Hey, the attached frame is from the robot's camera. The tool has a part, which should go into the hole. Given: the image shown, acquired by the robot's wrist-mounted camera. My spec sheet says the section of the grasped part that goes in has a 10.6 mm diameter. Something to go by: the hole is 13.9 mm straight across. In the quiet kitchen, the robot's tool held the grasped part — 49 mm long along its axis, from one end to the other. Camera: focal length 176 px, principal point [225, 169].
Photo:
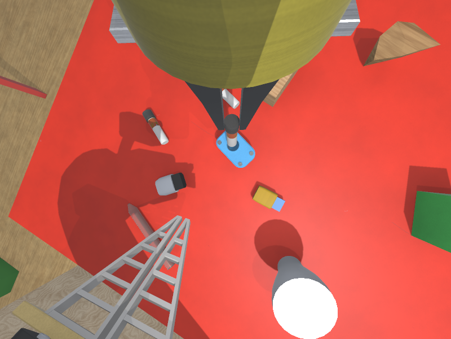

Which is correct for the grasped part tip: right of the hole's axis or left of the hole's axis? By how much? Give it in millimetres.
Left, 0.1 mm

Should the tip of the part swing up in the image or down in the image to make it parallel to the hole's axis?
Up

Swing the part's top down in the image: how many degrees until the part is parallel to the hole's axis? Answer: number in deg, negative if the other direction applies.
14

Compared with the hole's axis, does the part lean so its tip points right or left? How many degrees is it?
Left, 7°

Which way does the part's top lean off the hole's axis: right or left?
Right

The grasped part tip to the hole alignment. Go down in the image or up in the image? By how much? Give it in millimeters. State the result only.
Down, 1.5 mm

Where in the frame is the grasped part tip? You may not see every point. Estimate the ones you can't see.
[231, 142]

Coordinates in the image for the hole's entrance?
[232, 144]

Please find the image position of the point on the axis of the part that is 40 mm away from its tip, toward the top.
[231, 125]

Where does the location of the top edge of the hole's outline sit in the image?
[232, 138]

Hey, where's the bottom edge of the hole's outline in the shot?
[232, 150]

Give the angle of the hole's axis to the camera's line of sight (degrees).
10°

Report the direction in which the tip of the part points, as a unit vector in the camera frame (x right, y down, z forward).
[0.04, 0.22, 0.97]

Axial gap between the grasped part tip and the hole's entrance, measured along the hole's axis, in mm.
Hard to tell from nearly end-on: roughly 0 to 16 mm. A side view would help.

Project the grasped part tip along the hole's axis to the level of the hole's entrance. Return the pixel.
[232, 143]
